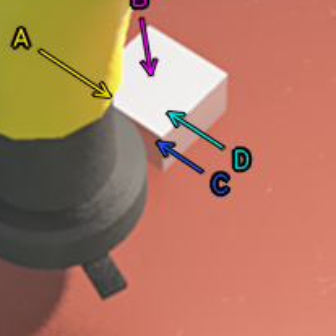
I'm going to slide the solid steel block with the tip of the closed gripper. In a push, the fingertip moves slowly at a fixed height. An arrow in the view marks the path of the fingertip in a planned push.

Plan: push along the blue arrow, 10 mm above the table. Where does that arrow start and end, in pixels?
From [201, 171] to [158, 143]

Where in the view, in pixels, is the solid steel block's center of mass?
[156, 98]

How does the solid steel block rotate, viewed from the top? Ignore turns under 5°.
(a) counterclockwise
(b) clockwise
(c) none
b
